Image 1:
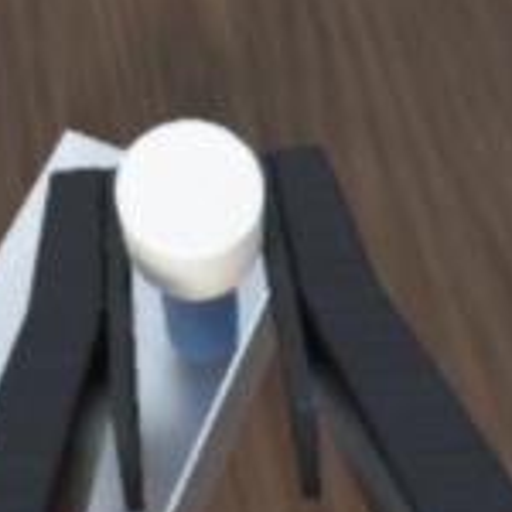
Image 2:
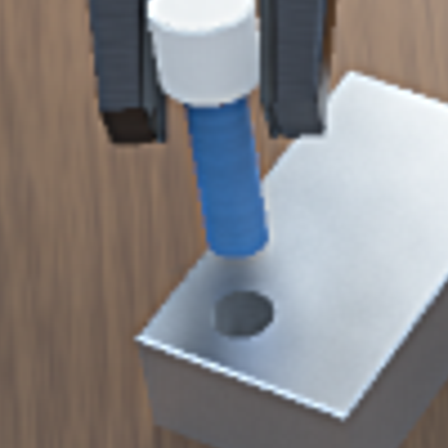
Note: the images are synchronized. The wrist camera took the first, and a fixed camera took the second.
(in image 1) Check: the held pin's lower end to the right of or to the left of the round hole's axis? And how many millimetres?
0.6 mm right
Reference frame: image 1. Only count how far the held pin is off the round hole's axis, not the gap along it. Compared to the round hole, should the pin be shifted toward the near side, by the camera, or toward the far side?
Toward the far side, 12.0 mm.
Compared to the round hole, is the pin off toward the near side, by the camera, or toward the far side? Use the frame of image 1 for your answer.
Toward the near side, 12.0 mm.
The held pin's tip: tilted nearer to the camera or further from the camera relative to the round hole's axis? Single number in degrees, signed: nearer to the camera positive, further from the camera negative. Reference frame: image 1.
-7
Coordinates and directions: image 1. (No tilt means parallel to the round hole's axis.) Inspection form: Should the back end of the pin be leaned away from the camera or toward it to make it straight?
The back end should be leaned 7° away from the camera.
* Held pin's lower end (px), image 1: [202, 325]
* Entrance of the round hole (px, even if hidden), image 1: [188, 248]
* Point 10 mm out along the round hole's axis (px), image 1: [184, 209]
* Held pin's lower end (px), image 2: [238, 238]
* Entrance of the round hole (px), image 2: [242, 314]
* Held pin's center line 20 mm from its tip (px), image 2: [220, 128]
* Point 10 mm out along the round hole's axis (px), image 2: [233, 266]
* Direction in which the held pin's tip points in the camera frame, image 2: [0.02, 0.71, 0.71]
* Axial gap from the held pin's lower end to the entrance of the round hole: 3.0 mm
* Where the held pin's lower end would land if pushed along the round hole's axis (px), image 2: [240, 253]
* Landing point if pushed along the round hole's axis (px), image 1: [203, 336]
